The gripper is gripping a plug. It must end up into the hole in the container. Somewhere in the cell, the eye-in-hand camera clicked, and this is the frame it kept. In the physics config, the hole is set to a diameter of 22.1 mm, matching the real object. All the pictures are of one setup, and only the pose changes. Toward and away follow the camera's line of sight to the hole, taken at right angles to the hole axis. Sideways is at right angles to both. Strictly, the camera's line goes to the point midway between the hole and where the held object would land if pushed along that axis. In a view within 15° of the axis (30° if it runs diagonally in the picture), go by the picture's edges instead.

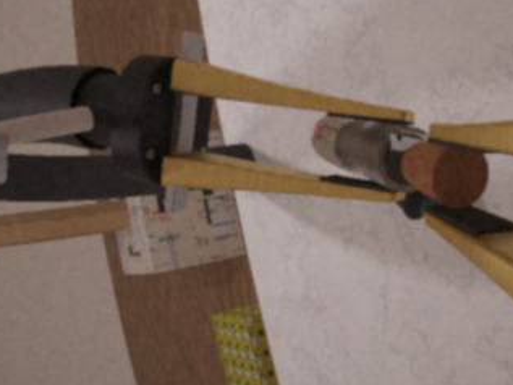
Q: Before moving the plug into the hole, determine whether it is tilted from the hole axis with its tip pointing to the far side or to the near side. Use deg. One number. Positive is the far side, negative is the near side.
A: 0
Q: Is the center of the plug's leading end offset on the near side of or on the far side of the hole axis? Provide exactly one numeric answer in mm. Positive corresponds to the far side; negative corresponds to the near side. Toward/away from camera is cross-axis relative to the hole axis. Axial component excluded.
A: 0.0
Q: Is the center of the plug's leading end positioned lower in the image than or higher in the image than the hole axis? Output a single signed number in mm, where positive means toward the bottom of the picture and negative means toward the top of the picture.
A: 0.0
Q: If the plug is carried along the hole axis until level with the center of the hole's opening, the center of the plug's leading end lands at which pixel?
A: x=408, y=159
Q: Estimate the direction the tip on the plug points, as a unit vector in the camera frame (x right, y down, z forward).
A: [-0.25, -0.01, 0.97]

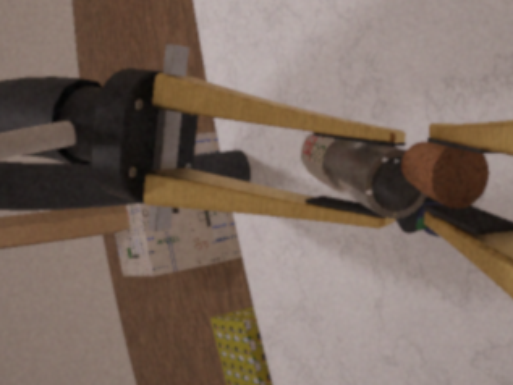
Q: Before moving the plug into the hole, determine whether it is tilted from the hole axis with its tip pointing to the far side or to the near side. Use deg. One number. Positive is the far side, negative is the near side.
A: 0
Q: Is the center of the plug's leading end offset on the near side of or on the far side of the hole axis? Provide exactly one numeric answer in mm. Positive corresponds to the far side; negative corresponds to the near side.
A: +5.9
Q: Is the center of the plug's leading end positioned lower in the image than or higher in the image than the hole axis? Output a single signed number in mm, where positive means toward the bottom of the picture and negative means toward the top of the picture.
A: -10.8
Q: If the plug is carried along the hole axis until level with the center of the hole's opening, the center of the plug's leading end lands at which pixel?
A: x=420, y=163
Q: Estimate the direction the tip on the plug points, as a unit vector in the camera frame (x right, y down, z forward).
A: [-0.24, -0.01, 0.97]

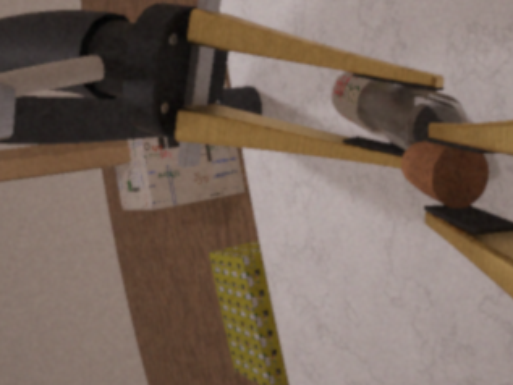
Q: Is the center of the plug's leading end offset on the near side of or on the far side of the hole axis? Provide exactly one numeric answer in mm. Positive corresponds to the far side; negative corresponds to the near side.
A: -1.0
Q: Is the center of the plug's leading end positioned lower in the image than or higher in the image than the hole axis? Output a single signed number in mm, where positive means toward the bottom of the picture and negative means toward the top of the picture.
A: +15.5
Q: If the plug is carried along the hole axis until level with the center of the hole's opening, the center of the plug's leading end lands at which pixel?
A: x=418, y=162
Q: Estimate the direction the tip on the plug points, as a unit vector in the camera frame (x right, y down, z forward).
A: [-0.25, -0.01, 0.97]

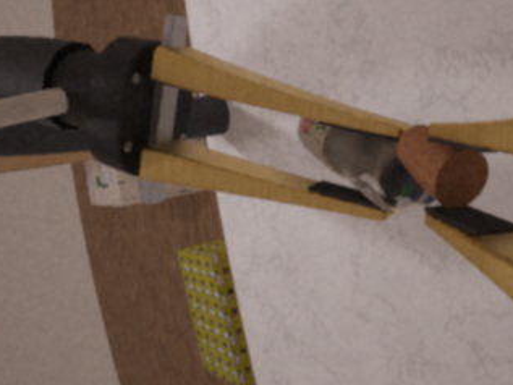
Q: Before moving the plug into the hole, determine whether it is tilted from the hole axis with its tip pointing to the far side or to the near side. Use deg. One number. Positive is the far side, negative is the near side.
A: -7
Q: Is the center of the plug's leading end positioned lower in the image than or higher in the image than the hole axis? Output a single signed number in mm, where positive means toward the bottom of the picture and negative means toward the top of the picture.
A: -14.8
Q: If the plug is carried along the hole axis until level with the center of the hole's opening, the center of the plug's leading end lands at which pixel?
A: x=414, y=144
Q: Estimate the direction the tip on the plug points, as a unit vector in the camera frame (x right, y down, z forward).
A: [-0.34, -0.28, 0.90]

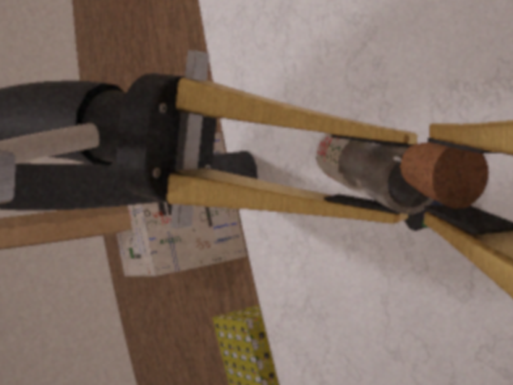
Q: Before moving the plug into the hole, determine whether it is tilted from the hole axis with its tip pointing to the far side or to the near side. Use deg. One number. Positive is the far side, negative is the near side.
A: 0
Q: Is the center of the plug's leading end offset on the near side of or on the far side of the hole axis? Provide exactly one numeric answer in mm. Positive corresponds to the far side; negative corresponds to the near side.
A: -6.3
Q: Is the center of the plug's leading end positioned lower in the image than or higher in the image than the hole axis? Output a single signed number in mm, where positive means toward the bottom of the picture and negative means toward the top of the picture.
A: -8.0
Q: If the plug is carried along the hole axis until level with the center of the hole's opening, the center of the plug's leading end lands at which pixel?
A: x=405, y=159
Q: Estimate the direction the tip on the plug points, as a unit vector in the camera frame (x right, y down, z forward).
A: [-0.25, 0.00, 0.97]

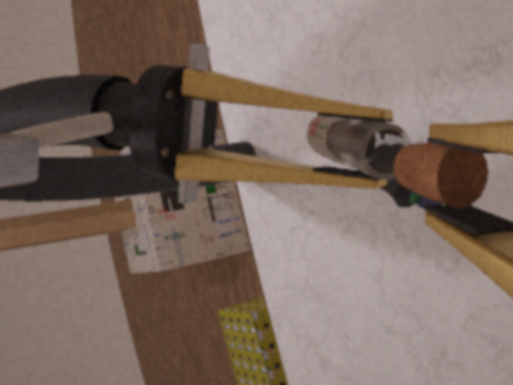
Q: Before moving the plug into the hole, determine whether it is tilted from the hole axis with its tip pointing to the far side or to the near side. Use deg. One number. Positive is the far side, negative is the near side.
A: -8
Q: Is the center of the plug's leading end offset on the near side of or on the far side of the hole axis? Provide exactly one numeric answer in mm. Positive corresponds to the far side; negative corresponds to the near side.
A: -10.4
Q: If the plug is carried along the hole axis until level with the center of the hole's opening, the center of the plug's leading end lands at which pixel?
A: x=366, y=150
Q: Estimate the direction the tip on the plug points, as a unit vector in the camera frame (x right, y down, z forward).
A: [-0.39, 0.02, 0.92]

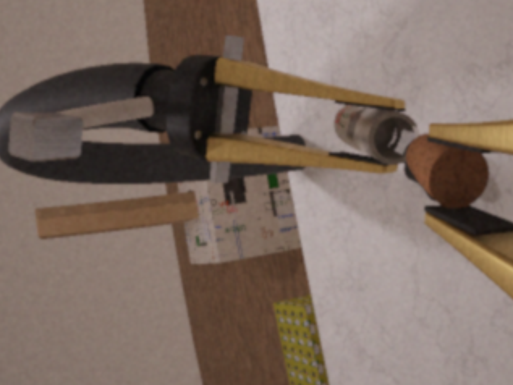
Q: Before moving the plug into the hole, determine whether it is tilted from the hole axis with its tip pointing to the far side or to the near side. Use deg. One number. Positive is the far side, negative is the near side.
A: -5
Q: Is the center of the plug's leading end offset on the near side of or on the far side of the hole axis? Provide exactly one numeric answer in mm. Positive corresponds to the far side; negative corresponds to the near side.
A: -5.3
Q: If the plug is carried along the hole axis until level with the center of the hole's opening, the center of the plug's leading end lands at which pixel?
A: x=384, y=137
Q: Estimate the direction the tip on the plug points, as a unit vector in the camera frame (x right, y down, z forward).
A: [-0.16, -0.14, 0.98]

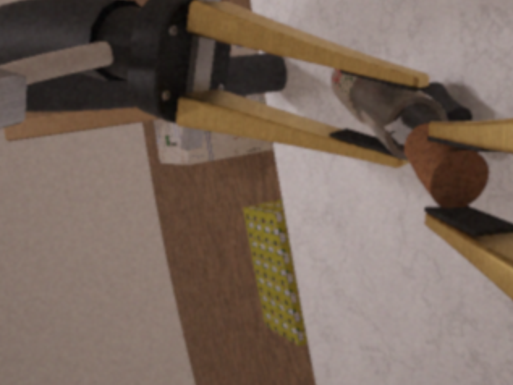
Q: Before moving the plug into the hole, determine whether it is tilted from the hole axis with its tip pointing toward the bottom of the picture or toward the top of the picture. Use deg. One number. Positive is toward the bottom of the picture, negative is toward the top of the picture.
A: -5
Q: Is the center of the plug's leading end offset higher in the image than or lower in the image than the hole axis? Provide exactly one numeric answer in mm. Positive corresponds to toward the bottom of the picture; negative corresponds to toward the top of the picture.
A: +3.0
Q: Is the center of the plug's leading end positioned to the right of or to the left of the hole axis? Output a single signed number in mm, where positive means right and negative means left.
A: -0.2
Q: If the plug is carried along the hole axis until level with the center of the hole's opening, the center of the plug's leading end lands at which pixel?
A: x=416, y=136
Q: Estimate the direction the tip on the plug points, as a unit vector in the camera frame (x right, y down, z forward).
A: [-0.20, -0.30, 0.93]
